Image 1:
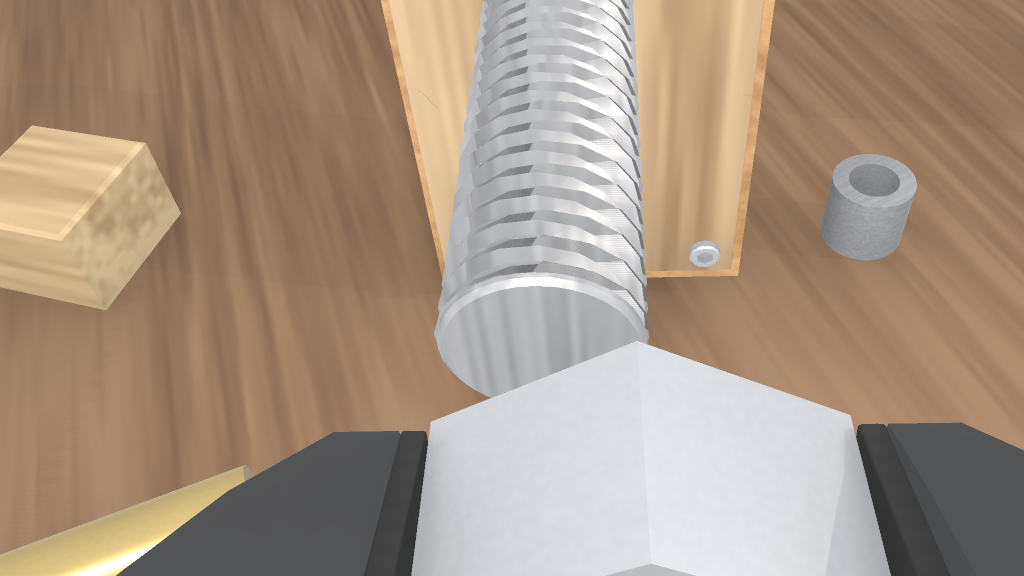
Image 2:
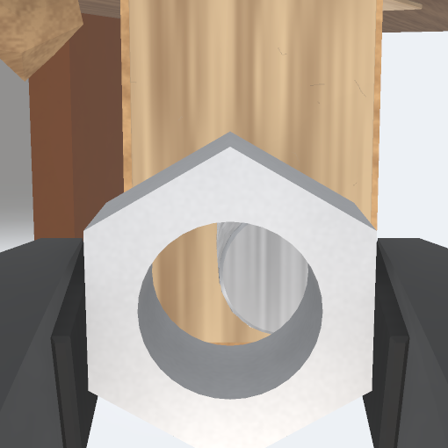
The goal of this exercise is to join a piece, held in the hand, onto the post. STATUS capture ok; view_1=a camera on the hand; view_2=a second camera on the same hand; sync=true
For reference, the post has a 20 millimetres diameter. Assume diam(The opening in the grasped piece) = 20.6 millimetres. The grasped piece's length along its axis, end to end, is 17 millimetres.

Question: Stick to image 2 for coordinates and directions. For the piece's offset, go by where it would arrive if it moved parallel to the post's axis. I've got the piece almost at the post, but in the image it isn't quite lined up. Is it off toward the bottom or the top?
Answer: top
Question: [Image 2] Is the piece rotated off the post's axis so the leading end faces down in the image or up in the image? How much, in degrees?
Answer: 2 deg up
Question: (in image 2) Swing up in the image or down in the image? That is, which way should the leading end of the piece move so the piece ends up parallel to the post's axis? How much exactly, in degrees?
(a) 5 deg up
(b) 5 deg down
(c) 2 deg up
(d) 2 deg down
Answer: d
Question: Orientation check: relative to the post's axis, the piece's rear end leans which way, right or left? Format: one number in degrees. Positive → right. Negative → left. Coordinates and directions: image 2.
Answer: -1
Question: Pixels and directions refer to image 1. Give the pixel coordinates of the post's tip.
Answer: (541, 351)
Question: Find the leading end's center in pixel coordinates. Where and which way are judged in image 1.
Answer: (635, 479)
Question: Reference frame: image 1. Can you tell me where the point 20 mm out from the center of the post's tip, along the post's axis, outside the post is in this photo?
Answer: (531, 559)
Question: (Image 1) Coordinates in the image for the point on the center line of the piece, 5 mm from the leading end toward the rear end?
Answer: (638, 533)
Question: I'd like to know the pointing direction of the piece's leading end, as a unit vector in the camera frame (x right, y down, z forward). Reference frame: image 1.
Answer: [0.04, -0.73, 0.69]
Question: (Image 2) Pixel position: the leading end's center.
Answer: (230, 271)
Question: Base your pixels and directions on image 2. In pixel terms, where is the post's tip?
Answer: (284, 273)
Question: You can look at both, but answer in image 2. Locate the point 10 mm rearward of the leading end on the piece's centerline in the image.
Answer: (230, 293)
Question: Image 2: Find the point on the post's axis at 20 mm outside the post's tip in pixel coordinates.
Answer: (298, 311)
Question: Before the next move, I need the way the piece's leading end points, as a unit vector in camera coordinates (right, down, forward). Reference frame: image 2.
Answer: [0.00, -0.18, 0.98]
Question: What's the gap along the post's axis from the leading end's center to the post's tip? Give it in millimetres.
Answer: 11.3 mm
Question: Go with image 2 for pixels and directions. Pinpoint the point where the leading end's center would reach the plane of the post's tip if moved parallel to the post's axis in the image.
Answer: (228, 253)
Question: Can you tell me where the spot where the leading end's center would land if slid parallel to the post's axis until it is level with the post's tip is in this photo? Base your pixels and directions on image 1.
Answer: (631, 371)
